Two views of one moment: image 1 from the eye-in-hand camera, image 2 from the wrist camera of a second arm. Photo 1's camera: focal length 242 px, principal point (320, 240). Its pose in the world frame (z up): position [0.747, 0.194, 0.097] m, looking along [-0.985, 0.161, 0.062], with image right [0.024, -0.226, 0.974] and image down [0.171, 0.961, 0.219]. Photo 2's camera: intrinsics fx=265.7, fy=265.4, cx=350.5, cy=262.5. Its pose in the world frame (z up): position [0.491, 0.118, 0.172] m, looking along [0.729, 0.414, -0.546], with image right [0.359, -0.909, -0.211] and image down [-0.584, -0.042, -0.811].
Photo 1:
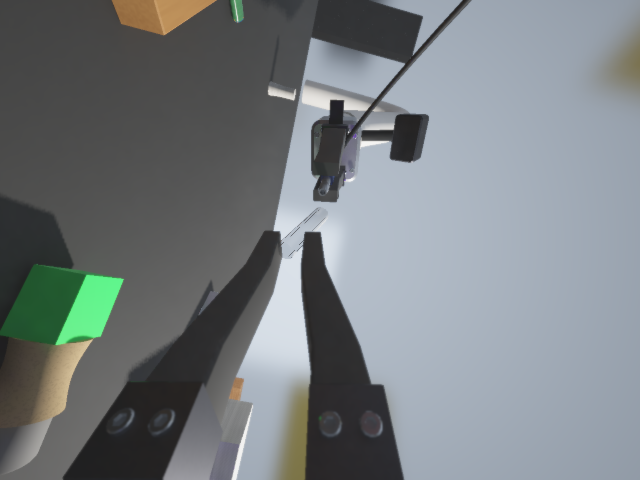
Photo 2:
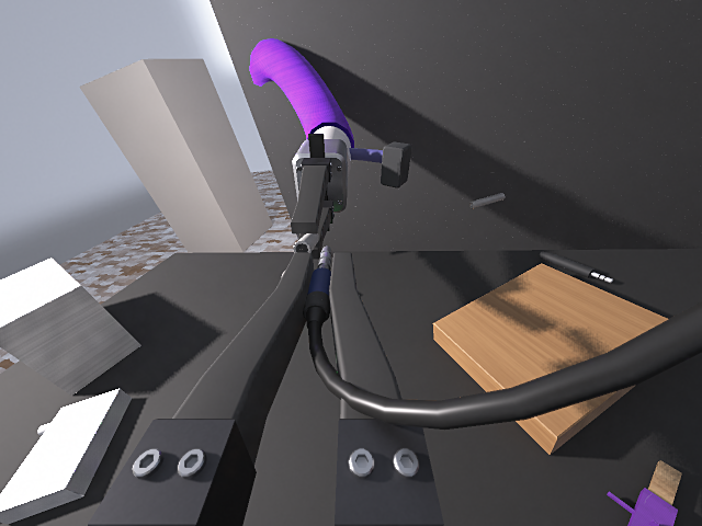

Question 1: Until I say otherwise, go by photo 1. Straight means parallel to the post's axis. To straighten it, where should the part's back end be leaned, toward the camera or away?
It should be leaned toward the camera.
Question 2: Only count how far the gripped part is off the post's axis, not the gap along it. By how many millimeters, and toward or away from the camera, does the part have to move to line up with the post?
13.6 mm toward the camera.
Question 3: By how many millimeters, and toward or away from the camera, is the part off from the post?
13.6 mm away from the camera.
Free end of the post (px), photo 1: (322, 192)
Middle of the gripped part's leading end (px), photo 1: (321, 214)
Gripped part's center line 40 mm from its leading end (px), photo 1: (290, 245)
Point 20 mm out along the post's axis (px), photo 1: (318, 204)
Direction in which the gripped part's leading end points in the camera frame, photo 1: [0.40, -0.48, 0.78]
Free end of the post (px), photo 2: (327, 250)
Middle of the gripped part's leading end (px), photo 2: (301, 249)
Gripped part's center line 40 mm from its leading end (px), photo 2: (311, 238)
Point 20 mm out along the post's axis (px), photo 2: (329, 234)
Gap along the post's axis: 1.5 mm
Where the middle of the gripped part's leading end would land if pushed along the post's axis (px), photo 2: (301, 250)
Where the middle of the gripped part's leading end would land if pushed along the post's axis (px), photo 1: (321, 213)
